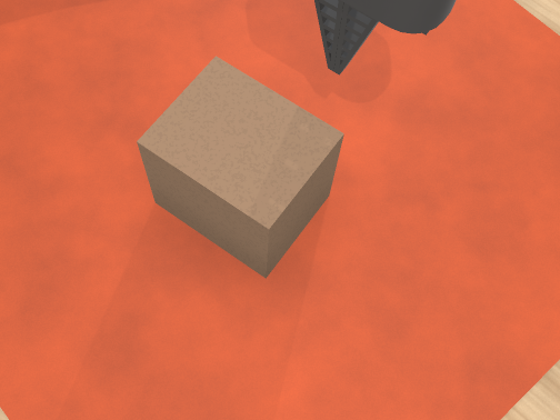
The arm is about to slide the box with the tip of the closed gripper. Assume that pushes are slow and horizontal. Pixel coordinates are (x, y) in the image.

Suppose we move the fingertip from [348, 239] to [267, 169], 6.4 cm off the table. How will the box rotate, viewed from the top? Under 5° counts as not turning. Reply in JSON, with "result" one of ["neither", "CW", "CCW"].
{"result": "neither"}
